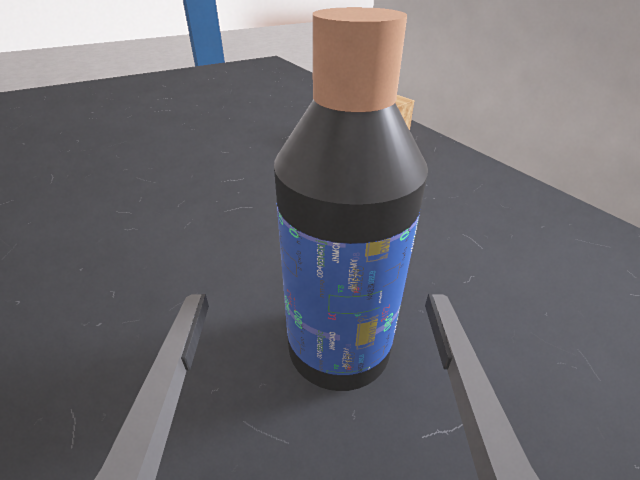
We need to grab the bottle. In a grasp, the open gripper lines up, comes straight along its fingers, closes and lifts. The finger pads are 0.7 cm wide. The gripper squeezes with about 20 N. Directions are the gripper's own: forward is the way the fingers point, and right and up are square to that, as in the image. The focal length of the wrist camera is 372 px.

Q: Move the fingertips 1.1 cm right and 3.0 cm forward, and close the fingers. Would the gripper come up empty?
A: No
